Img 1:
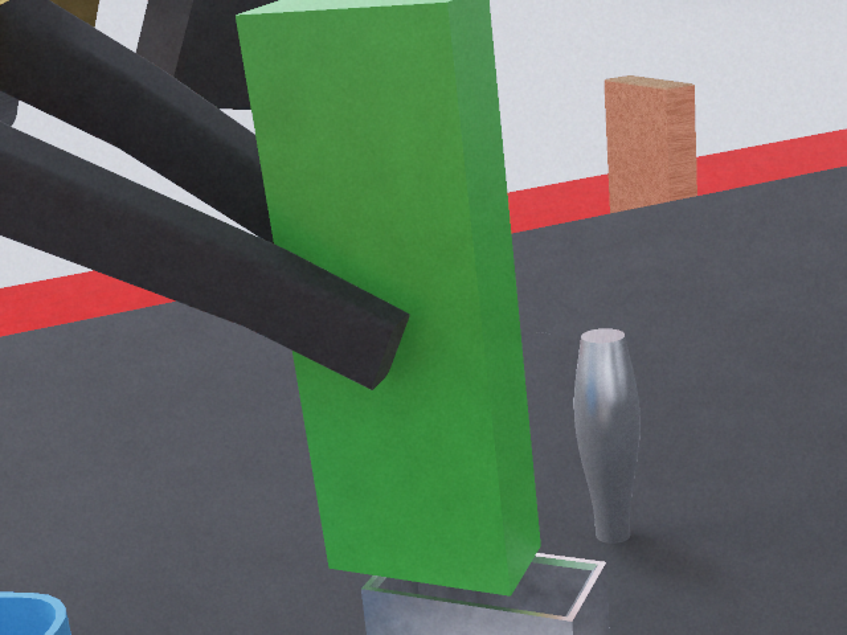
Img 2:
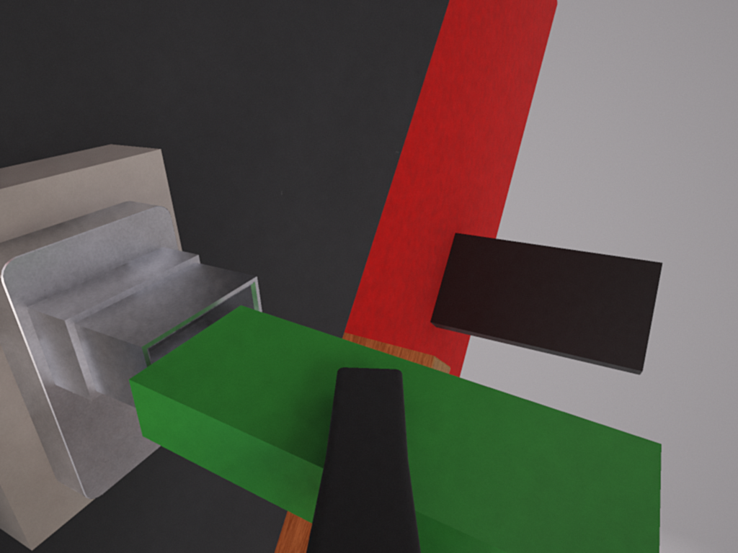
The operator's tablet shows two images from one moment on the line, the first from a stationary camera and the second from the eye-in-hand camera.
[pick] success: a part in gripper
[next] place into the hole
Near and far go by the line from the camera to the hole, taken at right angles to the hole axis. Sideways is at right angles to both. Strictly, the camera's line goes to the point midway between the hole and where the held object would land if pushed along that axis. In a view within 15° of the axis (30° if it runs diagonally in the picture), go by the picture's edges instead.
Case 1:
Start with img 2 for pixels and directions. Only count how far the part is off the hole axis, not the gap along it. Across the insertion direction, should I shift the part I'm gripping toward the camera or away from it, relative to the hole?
I should shift it away from the camera.
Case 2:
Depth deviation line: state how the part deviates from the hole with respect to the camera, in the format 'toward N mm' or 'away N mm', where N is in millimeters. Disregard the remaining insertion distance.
toward 7 mm
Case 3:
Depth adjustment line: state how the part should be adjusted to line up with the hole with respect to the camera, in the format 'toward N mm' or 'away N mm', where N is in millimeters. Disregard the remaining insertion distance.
away 7 mm
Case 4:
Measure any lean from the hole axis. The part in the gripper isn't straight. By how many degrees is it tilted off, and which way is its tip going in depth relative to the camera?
3°, tip toward the camera
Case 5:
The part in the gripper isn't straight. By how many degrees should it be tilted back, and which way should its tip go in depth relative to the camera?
3°, tip away from the camera
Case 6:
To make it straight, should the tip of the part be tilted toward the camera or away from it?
The tip should be tilted 3° away from the camera.
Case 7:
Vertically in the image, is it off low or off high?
Low
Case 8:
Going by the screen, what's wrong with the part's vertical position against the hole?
It's low
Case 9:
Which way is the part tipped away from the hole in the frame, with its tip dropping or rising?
rising
